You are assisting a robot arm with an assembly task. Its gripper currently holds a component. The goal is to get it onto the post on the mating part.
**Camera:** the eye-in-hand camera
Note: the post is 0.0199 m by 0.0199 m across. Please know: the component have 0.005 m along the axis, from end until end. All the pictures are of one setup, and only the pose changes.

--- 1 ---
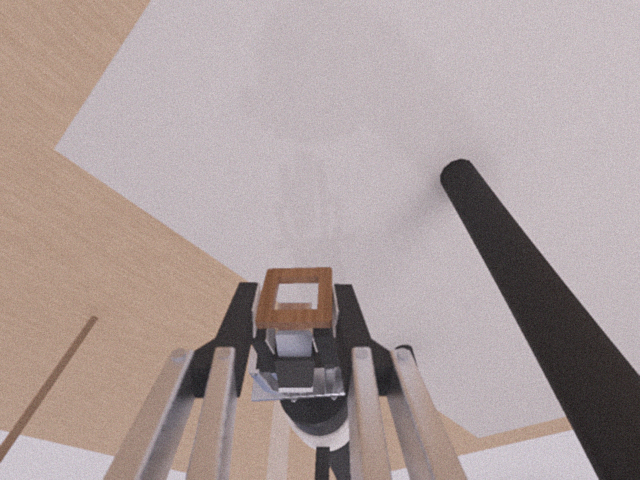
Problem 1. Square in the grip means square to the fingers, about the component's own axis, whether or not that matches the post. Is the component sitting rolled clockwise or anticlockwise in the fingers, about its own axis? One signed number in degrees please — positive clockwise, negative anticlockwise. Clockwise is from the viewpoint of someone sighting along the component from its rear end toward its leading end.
4

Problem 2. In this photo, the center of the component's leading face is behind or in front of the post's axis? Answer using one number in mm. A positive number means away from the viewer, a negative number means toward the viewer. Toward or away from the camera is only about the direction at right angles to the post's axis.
-2

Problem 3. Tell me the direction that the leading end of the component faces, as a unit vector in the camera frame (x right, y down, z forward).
[0.06, 0.79, 0.61]

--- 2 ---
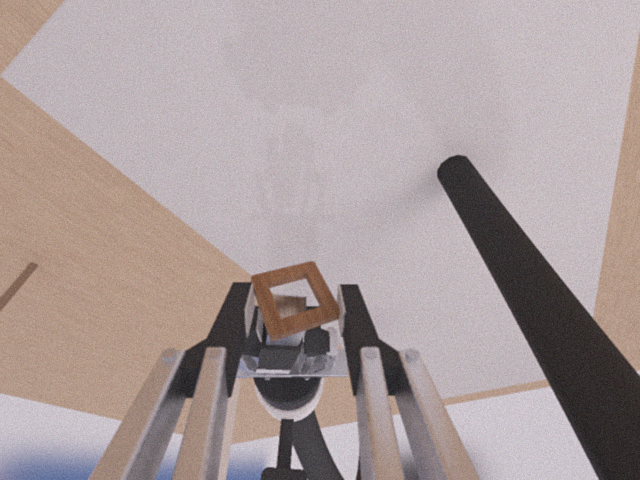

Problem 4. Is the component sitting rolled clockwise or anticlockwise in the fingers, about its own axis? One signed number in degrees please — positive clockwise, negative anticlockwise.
-22

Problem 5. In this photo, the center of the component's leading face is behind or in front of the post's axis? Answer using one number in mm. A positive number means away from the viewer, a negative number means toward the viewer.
-3

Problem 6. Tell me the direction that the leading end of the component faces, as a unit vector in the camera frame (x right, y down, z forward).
[-0.14, 0.71, 0.69]

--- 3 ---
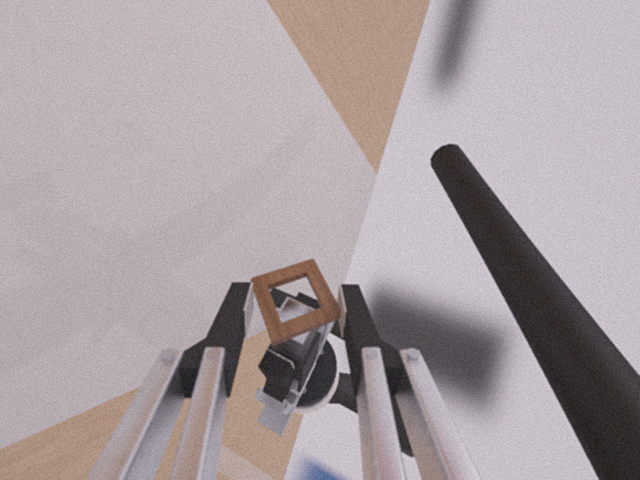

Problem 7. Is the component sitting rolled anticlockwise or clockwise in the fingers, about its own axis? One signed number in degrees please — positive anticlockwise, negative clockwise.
23

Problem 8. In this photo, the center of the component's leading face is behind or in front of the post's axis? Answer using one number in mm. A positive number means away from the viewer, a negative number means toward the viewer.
3

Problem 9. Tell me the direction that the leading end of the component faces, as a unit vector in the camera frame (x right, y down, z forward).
[-0.08, 0.64, 0.77]

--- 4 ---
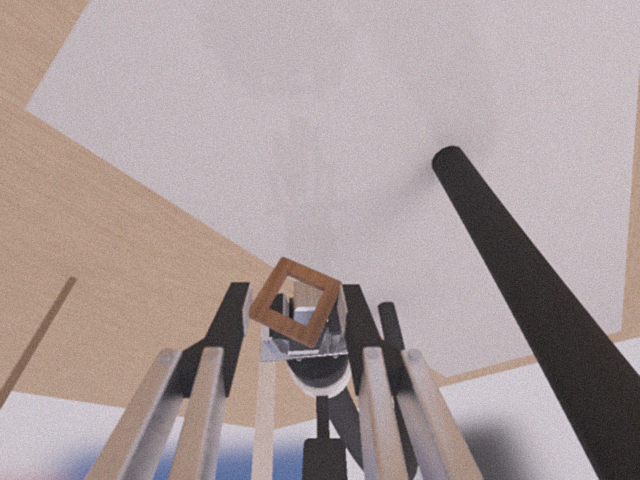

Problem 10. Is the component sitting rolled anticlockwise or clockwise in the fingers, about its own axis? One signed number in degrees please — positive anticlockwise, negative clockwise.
-25

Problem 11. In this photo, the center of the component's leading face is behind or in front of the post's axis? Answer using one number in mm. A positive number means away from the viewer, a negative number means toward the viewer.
-17

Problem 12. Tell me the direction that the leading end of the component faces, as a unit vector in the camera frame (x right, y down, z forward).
[-0.06, 0.56, 0.83]

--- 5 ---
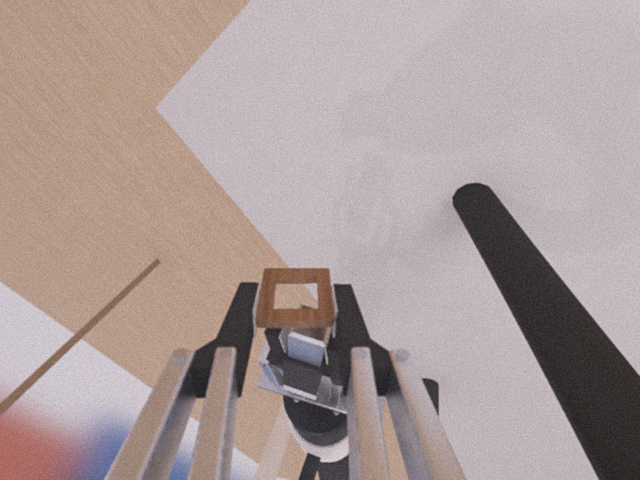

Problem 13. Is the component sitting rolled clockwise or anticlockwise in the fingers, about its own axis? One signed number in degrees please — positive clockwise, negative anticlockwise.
0

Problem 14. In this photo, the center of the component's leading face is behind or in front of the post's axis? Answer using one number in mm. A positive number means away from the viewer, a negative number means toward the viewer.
4

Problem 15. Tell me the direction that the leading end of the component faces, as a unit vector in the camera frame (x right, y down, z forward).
[-0.03, 0.81, 0.59]

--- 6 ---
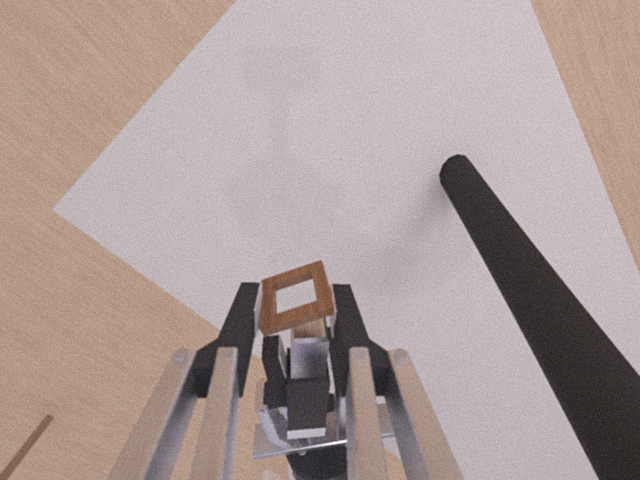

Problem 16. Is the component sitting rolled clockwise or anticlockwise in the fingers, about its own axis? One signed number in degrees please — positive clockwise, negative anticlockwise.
-6

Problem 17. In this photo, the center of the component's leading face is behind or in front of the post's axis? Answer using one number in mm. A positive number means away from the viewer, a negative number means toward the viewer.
-1

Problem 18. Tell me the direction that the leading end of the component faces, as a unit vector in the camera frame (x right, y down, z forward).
[0.29, 0.78, 0.55]

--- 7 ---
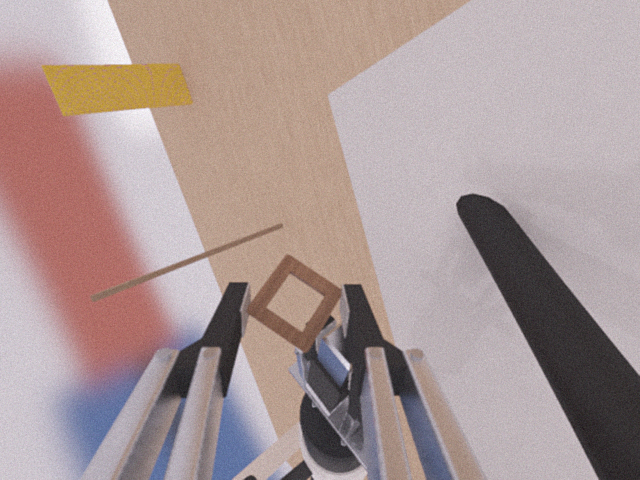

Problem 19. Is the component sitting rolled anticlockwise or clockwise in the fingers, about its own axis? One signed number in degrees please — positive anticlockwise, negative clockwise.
-32

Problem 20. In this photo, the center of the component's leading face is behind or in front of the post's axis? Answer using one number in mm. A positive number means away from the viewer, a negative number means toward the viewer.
10

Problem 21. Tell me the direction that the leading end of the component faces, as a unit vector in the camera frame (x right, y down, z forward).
[-0.16, 0.35, 0.92]
